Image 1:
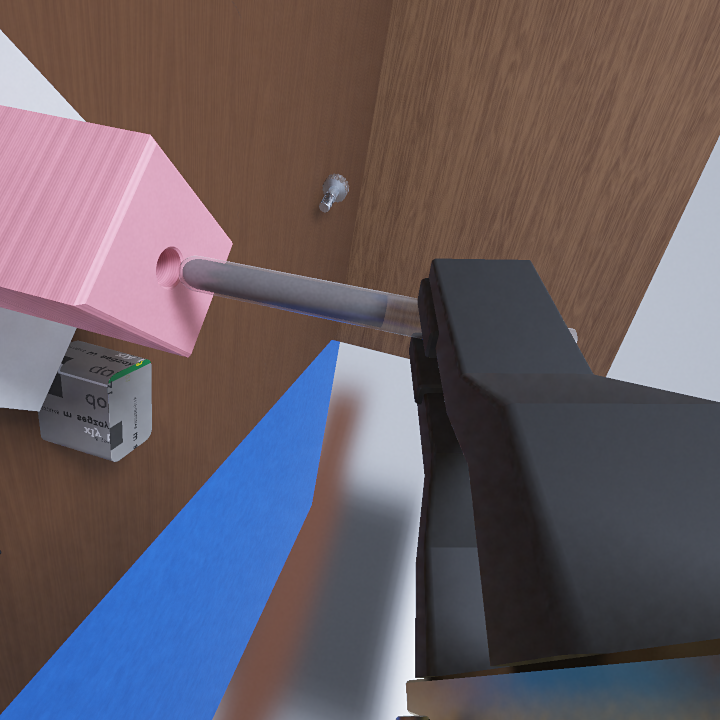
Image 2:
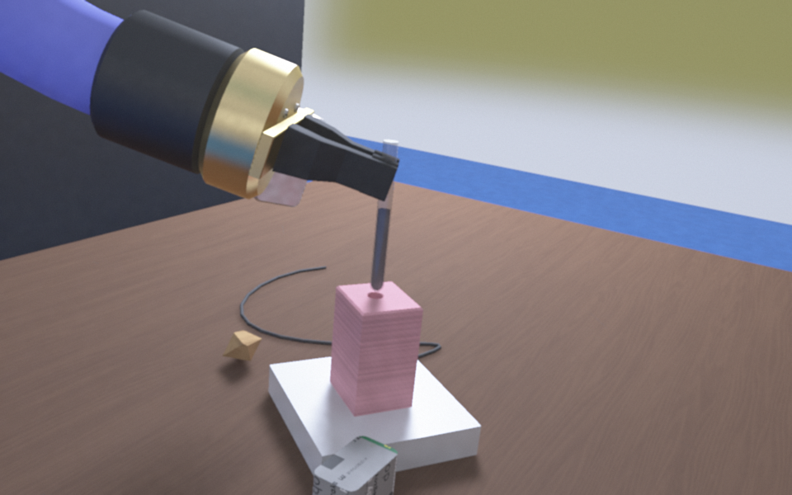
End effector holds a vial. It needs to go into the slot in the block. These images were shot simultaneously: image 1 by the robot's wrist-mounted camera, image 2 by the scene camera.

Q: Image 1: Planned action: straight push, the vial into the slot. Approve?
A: Yes. It's lined up and straight, so slide it straight in.
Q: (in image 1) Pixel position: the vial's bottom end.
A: (182, 270)
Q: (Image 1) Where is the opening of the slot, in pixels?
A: (170, 268)
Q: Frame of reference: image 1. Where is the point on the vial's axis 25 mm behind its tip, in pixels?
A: (280, 290)
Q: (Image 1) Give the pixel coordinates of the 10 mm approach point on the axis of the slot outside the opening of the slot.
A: (209, 277)
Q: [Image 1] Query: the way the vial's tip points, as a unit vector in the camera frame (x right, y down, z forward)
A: [-0.97, -0.21, 0.14]
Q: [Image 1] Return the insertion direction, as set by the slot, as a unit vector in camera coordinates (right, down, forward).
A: [-0.96, -0.24, 0.12]
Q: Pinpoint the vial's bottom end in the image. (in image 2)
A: (376, 291)
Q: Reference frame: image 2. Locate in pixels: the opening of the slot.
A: (375, 295)
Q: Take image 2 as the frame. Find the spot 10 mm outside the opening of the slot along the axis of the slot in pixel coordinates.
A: (376, 279)
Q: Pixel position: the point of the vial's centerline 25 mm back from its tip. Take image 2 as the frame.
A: (380, 250)
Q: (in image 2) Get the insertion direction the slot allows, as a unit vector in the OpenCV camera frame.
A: [-0.09, 0.94, 0.32]
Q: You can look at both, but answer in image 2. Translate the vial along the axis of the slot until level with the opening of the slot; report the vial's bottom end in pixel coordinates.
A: (375, 295)
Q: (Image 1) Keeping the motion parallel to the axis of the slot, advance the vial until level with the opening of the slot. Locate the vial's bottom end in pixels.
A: (171, 268)
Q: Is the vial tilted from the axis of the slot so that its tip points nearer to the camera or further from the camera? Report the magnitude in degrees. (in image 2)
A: 2° nearer
